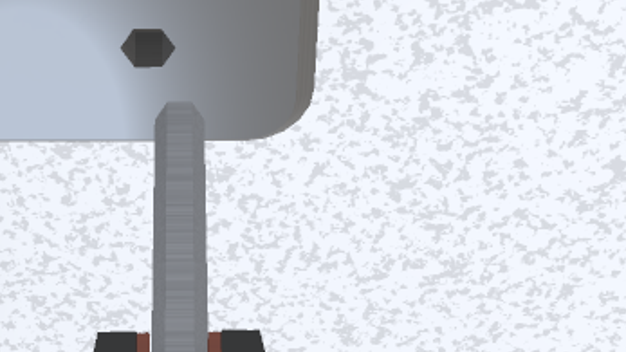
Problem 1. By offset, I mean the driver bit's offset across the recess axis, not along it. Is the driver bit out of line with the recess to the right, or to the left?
right

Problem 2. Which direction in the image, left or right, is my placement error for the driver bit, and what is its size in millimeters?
Right, 3 mm

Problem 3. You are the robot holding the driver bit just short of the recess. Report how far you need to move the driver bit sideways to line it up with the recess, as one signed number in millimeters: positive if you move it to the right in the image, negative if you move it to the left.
-3 mm

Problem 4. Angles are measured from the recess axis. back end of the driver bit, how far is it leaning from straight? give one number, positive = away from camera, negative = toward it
-5°

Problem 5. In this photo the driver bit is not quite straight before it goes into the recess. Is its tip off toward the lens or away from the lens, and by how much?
Away from the lens, 5°
